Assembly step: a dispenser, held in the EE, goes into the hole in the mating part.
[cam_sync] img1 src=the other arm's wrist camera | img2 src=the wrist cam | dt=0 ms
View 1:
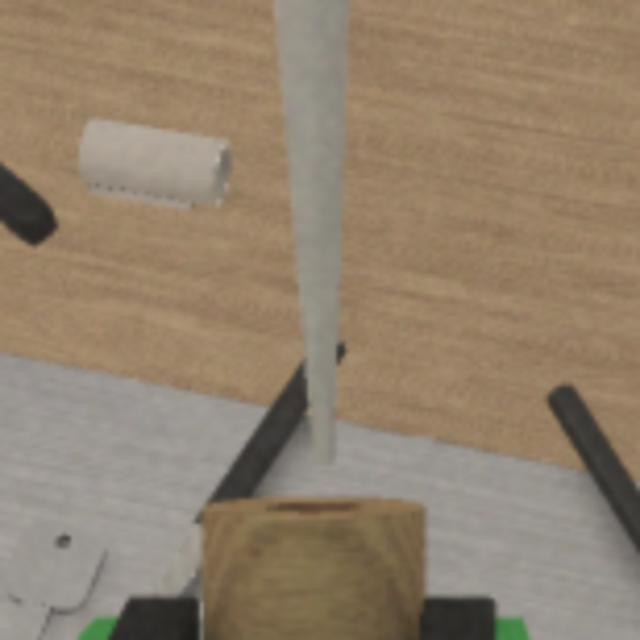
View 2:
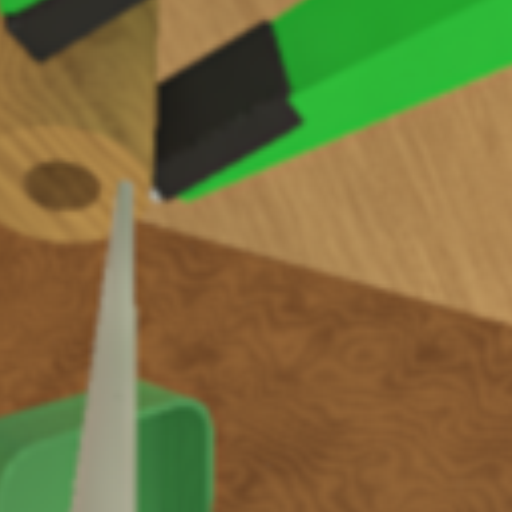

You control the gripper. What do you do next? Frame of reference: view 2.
Tilt the dispenser's tail end 3° nearer to the camera, pivoting on its tip. Move the dispenser 6.5 mm to the left and 6.7 mm further from the camera. Then guide it straight in.
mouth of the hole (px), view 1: (314, 506)
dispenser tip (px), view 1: (323, 464)
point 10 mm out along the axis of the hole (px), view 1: (314, 389)
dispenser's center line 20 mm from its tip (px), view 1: (317, 214)
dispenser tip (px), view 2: (125, 185)
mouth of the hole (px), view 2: (61, 186)
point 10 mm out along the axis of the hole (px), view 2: (55, 266)
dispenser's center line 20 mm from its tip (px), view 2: (113, 359)
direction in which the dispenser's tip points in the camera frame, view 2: [0.02, -0.93, 0.37]
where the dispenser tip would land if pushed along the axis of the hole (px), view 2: (127, 150)
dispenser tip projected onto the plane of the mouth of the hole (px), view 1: (324, 519)
